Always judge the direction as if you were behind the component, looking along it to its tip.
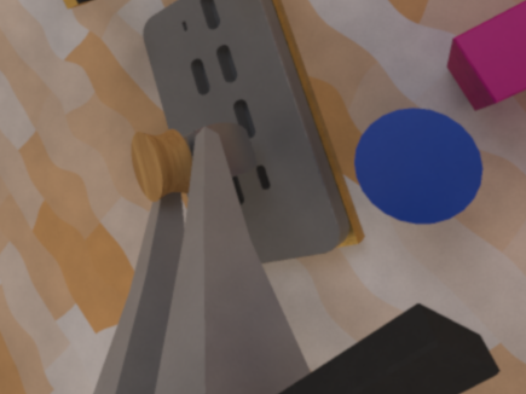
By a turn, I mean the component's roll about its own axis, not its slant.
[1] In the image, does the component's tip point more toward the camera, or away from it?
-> Away
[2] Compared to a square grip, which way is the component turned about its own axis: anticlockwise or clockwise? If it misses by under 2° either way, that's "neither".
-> Clockwise
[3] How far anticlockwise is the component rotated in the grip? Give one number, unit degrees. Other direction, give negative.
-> -23.0
